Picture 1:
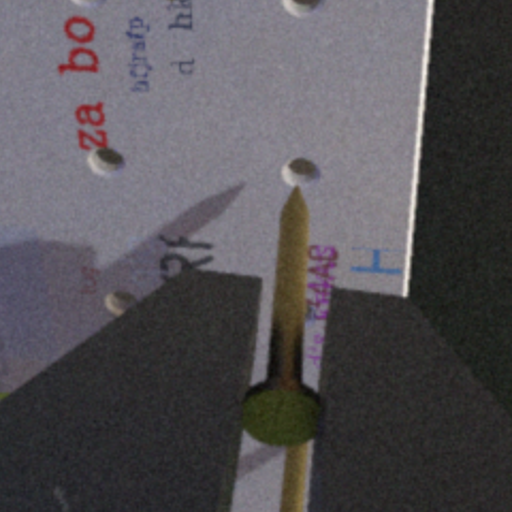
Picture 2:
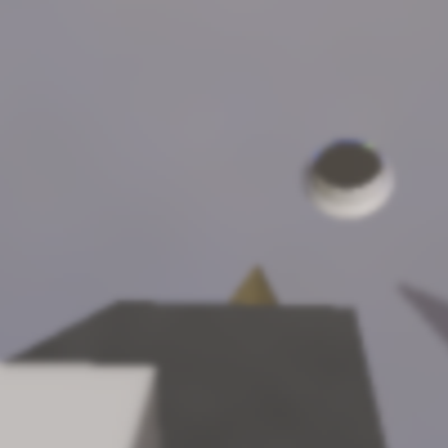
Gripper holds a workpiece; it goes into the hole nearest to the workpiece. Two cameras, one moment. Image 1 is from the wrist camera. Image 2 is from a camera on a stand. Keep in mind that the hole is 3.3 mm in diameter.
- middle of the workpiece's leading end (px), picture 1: (297, 186)
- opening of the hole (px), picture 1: (301, 173)
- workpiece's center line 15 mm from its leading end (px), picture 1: (289, 301)
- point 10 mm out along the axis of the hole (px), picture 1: (293, 239)
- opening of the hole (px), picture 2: (347, 178)
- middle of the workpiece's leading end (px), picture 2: (257, 269)
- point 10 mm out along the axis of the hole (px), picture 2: (345, 302)
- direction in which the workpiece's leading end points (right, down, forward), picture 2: [-0.11, -0.35, 0.93]
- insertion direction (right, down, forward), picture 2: [-0.12, -0.39, 0.91]
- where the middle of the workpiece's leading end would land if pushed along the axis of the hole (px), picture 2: (261, 187)
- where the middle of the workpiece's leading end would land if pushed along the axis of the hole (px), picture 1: (302, 144)
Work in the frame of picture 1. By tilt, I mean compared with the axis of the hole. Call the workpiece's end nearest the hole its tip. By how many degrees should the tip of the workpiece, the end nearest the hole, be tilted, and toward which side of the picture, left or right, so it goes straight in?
2° to the right
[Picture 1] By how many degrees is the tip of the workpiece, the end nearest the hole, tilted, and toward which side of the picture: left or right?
2° to the left
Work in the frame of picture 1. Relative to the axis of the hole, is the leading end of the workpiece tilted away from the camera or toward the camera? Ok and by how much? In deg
1° away
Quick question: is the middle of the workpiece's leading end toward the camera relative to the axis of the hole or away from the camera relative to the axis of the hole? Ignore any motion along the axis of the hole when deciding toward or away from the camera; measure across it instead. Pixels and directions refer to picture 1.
toward
